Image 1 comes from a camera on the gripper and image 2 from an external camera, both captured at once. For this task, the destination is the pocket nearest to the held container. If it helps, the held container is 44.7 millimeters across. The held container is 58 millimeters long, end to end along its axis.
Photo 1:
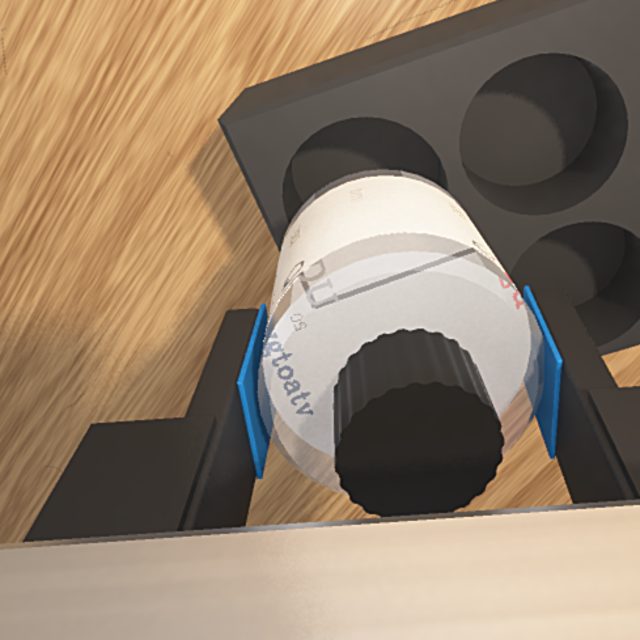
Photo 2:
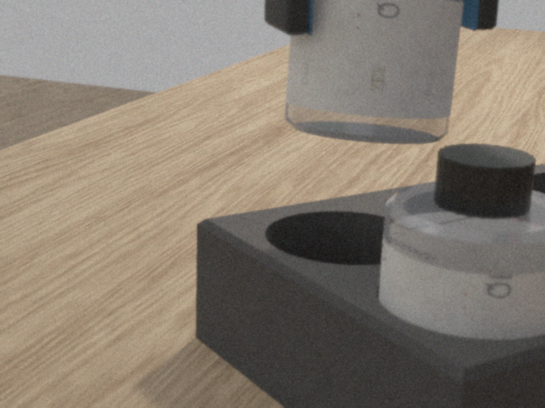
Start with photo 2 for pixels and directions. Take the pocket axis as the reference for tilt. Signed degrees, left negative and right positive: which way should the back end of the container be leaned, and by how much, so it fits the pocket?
-2°
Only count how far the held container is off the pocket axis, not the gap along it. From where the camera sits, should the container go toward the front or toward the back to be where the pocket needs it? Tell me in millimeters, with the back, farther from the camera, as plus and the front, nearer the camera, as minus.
+1 mm
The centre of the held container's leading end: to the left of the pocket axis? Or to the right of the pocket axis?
right
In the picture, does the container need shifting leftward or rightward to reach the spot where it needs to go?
It needs shifting leftward.
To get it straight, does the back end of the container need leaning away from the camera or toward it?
Toward the camera
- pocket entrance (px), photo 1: [365, 197]
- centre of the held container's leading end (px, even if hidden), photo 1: [379, 260]
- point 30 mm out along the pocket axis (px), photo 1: [366, 250]
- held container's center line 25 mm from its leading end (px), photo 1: [392, 319]
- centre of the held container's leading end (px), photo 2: [365, 131]
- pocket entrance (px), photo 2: [346, 236]
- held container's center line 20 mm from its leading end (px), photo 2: [372, 58]
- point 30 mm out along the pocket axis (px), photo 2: [352, 133]
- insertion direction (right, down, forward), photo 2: [-0.03, 0.95, 0.30]
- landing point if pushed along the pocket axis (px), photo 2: [358, 238]
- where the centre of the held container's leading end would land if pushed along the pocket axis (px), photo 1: [376, 204]
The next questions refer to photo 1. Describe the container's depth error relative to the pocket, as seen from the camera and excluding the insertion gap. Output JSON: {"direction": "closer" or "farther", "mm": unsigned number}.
{"direction": "farther", "mm": 2}
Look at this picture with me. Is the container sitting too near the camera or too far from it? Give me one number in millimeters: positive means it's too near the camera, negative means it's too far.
-2 mm
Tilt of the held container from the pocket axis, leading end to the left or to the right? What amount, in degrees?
4 deg left
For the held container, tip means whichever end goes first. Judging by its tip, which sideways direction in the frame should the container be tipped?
Right
